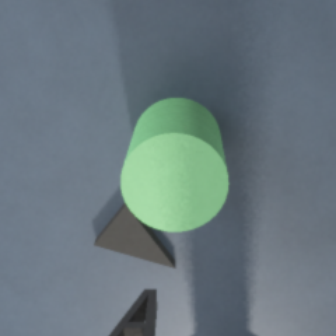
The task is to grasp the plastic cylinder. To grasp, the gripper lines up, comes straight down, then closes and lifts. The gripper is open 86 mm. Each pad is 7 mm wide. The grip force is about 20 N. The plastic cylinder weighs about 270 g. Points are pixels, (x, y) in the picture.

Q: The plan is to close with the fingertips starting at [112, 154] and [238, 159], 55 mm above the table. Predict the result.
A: It's held firmly, and lifts cleanly.
